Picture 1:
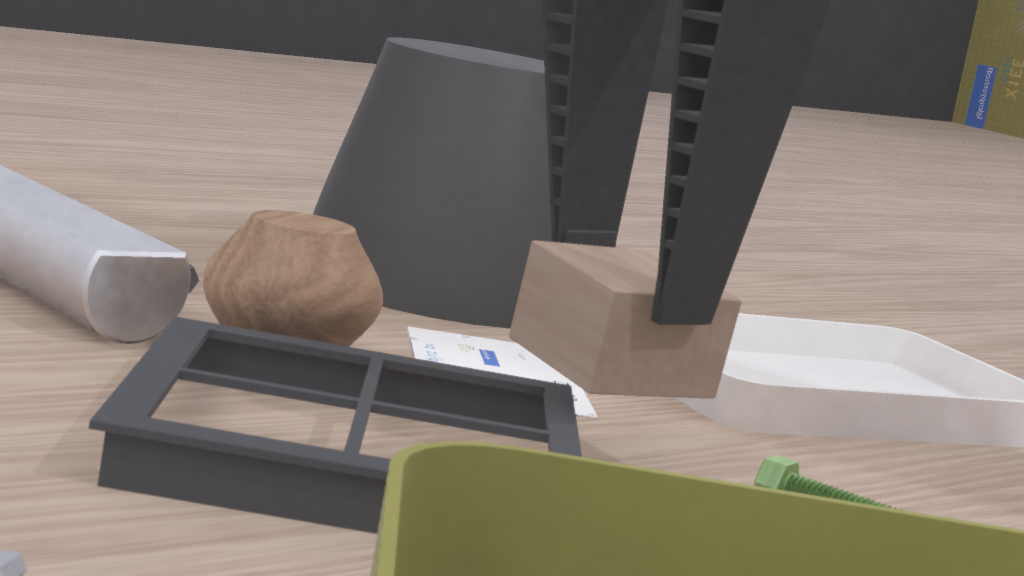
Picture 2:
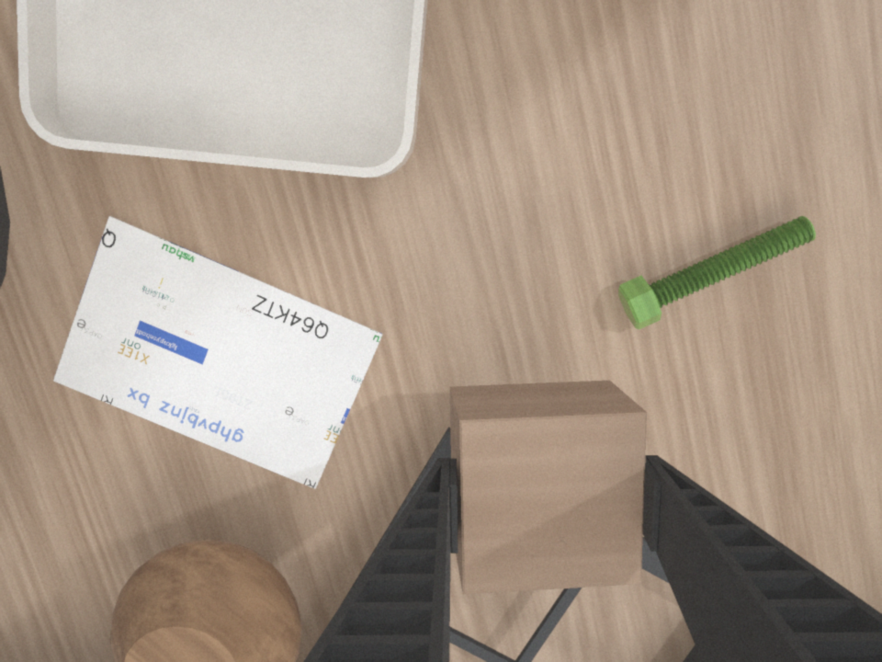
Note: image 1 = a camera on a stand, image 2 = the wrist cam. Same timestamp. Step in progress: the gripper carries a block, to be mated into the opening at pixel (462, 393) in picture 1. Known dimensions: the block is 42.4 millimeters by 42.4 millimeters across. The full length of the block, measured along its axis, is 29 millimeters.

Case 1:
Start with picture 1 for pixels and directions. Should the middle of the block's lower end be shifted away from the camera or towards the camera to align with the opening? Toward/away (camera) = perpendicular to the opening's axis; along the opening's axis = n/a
Towards
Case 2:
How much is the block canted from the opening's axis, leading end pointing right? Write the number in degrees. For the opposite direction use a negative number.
-3.2
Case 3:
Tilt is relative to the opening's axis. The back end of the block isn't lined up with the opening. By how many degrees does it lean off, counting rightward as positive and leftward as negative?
+3.2°
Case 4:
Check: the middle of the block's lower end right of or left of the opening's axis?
Right
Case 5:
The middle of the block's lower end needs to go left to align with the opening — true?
Yes
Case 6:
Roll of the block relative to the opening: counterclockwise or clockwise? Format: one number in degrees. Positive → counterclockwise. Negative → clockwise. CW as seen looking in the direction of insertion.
31.2
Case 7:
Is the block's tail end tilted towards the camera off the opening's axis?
Yes
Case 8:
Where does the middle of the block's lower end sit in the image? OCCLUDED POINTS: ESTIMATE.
(610, 368)
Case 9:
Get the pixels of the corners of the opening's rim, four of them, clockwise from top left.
(383, 359), (545, 387), (549, 430), (372, 400)
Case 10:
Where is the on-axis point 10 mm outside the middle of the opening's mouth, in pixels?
(469, 358)
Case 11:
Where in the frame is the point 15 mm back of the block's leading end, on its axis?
(623, 317)
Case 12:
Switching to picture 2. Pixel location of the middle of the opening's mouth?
(489, 570)
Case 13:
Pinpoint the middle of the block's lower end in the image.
(529, 459)
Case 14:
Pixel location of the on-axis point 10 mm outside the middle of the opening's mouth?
(491, 589)
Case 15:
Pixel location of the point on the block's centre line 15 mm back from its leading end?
(541, 481)
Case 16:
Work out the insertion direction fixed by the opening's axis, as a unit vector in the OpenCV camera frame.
[0.01, -0.21, 0.98]
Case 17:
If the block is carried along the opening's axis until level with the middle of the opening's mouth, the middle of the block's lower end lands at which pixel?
(525, 443)
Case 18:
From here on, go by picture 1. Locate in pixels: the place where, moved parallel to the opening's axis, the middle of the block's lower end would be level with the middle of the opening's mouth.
(602, 407)
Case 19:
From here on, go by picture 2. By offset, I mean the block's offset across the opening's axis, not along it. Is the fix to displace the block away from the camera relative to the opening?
Yes
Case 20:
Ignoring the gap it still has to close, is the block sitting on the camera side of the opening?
Yes
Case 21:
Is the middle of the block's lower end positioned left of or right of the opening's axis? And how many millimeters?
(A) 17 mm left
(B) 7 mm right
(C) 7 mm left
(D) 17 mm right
D
